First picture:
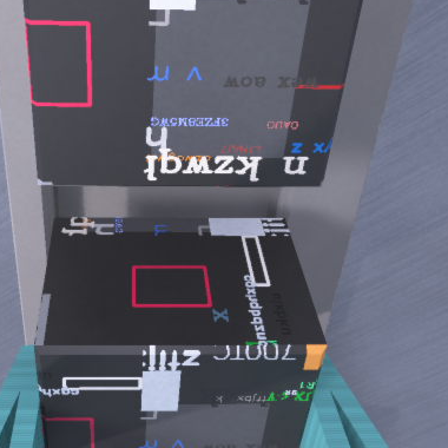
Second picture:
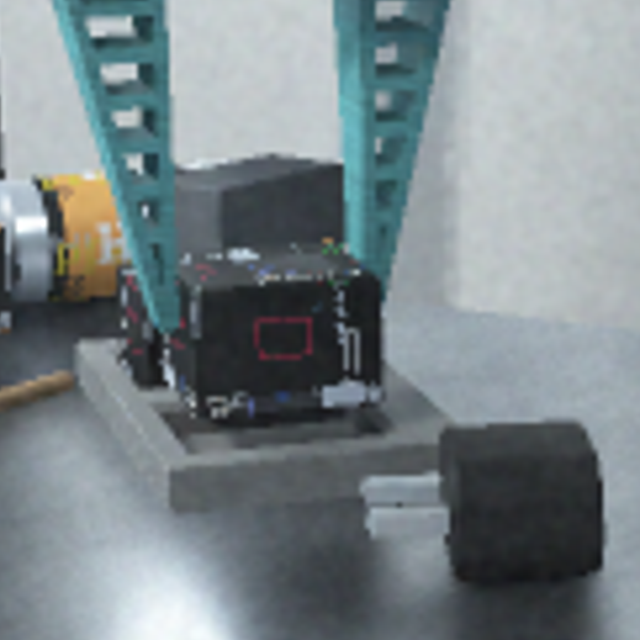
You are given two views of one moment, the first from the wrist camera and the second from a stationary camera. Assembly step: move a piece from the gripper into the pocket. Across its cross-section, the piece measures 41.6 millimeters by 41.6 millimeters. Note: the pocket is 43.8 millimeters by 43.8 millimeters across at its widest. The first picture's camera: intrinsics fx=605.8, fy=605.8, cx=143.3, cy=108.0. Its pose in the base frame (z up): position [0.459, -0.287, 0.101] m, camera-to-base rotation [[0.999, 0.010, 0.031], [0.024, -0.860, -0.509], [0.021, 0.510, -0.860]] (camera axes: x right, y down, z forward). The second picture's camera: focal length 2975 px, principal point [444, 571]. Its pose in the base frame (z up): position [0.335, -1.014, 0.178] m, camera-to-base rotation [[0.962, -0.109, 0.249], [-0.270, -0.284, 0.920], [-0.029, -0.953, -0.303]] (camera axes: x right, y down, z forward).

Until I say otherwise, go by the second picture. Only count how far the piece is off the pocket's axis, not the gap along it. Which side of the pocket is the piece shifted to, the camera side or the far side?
The far side, 0.9 mm.
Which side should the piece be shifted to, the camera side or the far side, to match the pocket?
The camera side, 0.9 mm.
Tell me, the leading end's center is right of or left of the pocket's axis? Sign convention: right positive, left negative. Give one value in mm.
-0.2
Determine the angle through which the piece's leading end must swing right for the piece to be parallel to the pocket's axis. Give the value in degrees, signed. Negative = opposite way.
0
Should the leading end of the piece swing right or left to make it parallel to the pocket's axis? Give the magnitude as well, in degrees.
0 degrees
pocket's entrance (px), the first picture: [163, 276]
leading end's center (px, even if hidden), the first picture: [165, 295]
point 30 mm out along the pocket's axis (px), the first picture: [172, 412]
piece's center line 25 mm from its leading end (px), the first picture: [173, 414]
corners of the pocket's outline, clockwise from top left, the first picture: [52, 192], [282, 194], [255, 345], [62, 346]
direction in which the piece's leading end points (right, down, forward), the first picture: [-0.02, -0.51, 0.86]
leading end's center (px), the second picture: [271, 391]
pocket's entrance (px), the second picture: [273, 418]
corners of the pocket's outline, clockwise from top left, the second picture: [159, 404], [345, 386], [393, 432], [196, 451]
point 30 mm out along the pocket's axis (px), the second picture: [267, 286]
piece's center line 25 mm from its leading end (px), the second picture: [266, 281]
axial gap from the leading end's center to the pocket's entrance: 5.8 mm
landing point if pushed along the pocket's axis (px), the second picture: [273, 417]
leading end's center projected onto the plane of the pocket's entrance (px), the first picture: [163, 273]
